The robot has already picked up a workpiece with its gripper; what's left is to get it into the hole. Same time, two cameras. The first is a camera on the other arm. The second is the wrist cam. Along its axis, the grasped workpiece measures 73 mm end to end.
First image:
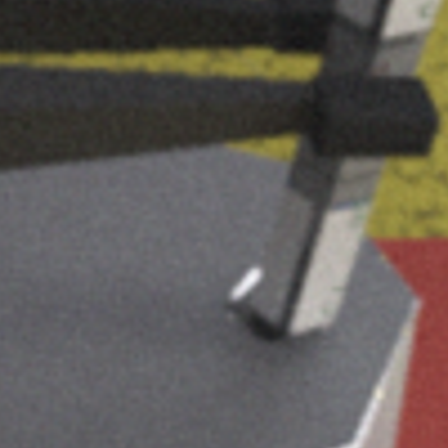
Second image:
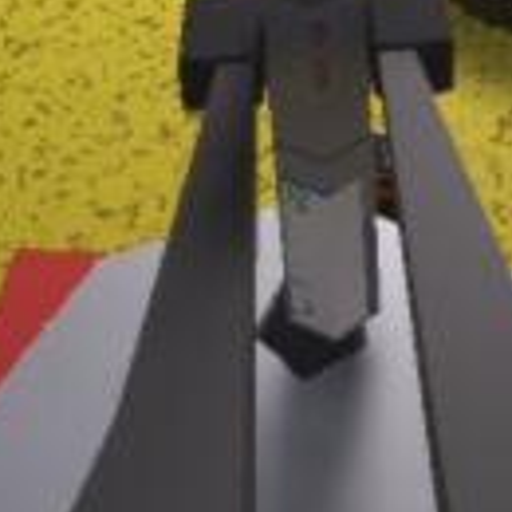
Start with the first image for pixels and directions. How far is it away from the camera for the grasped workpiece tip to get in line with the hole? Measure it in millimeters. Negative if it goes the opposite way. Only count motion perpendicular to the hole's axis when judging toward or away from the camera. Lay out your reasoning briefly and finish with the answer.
The first image: tip at [291, 307], hole at [277, 305]
The second image: tip at [333, 303], hole at [312, 323]
Let g be the gap along the axis, d the offset away from the first image's camera, and s the offset to the right in the first image
s ≈ 2.0 mm
In the first image it looks -0.1 mm out along the axis: 0.73 g + 0.68 d = -0.1
In the second image it looks 3.3 mm across the axis (right is positive): -0.92 d + 0.39 s = 3.3
Solving: g = 2.4 mm, d = -2.7 mm
Answer: 2.7
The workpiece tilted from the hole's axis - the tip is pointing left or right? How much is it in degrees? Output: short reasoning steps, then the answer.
Tip at [291, 307]
50 mm back along its center line: [374, 38]
If it were straight, that would be at [321, 35]
The difference has a component of 52.3 px right
At about 7.51 px/mm, that's 52.3 / 7.51 = 7.0 mm
Its tail end leans asin(7.0 / 50) = 8° that way, so its tip points left
Answer: 8° left
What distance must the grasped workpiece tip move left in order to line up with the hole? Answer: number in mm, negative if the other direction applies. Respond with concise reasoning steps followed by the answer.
Tip at [291, 307], hole at [277, 305]
Gap along the axis ≈ 2.4 mm
Pushed straight in, it lands at [289, 319]
Its miss has a component of 13.3 px right
Scale that way ≈ 6.58 px/mm
Offset = 13.3 / 6.58 = 2.0 mm
Answer: 2.0
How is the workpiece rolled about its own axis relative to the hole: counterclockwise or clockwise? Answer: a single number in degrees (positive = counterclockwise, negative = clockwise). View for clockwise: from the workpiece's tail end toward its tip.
10
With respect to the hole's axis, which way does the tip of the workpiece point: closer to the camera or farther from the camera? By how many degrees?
1° closer
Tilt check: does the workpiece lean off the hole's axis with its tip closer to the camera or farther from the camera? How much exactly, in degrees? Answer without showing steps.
1° closer
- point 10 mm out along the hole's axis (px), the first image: [283, 256]
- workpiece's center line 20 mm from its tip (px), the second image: [325, 188]
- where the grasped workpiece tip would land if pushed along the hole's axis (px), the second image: [334, 313]
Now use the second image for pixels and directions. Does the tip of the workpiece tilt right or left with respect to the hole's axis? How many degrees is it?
2° left
